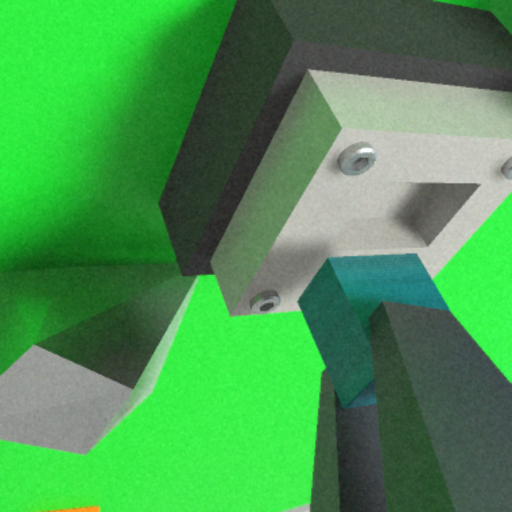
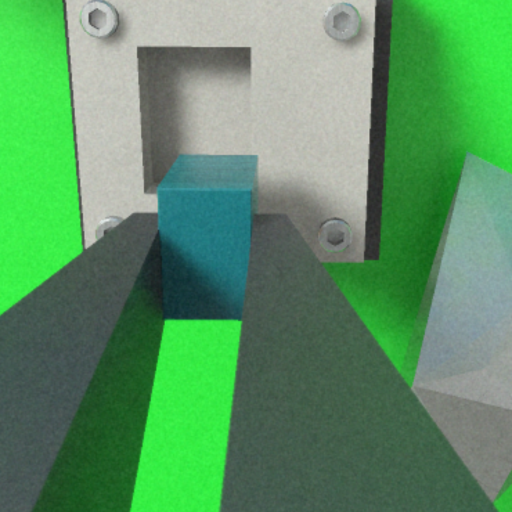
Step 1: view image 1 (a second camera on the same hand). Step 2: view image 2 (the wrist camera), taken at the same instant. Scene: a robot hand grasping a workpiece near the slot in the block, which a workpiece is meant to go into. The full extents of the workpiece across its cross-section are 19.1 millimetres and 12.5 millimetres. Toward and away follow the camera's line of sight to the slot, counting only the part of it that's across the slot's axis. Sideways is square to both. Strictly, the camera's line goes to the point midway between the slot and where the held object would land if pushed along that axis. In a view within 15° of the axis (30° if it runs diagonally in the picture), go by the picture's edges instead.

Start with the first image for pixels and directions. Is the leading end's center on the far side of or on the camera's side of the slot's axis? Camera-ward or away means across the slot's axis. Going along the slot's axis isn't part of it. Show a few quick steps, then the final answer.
The first image: leading end at [356, 276], slot at [403, 217]
The second image: leading end at [220, 211], slot at [196, 123]
Let g be the gap along the axis, d the offset away from the first image's camera, and s the offset to the right in the first image
s ≈ -12.4 mm
In the first image it looks 4.9 mm out along the axis: 0.87 g + 0.49 d + 0.03 s = 4.9
In the second image it looks 9.4 mm out along the axis: 0.21 g - 0.97 d - 0.12 s = 9.4
Solving: g = 9.5 mm, d = -6.1 mm
Final answer: camera's side
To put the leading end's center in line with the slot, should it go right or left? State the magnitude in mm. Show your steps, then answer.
Leading end at [356, 276], slot at [403, 217]
Gap along the axis ≈ 9.4 mm
Pushed straight in, it lands at [335, 235]
Its miss has a component of 67.6 px left
Scale that way ≈ 5.43 px/mm
Offset = 67.6 / 5.43 = 12.4 mm
Final answer: 12.4 mm right
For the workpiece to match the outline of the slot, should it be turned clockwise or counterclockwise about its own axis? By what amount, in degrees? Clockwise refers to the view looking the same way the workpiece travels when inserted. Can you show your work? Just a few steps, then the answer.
Across its leading end, its midline runs from [311, 278] to [398, 273]
Matched to the slot, that would run from [311, 278] to [398, 273]
So it's rolled about 0°
Final answer: 0°
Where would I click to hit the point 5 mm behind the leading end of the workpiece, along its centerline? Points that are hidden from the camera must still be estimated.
[368, 299]
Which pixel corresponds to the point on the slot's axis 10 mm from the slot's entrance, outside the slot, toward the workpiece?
[428, 259]
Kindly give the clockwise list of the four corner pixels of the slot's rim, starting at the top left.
[373, 181], [481, 183], [427, 247], [325, 251]
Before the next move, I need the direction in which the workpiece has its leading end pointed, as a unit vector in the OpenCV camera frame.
[-0.31, -0.76, 0.57]
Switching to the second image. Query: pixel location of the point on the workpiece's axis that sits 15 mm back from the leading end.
[210, 241]
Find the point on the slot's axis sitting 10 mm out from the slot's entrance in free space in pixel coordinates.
[188, 133]
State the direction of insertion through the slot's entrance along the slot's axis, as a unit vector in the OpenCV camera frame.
[-0.01, -0.29, 0.96]
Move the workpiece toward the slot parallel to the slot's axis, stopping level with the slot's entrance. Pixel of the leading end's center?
[224, 195]
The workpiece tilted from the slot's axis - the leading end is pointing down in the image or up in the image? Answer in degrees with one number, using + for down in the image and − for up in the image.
0
